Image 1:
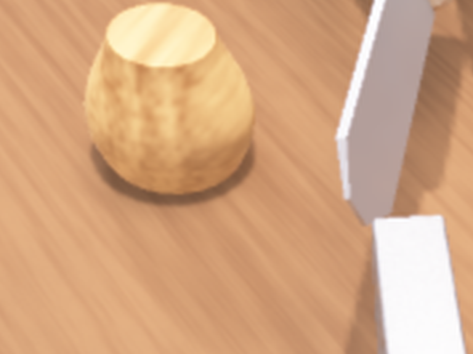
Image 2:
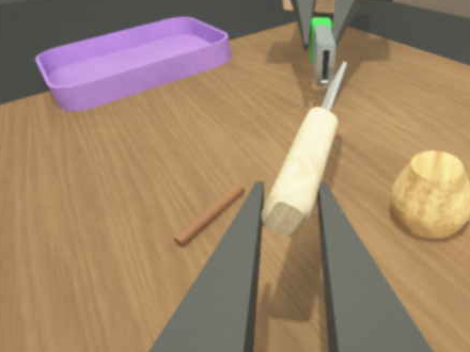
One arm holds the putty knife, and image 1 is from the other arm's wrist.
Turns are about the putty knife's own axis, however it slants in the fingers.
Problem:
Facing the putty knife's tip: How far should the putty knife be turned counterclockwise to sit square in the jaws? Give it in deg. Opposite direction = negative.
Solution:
-24
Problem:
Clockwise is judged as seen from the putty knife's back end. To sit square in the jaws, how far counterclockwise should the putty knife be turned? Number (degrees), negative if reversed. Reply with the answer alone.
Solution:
+24
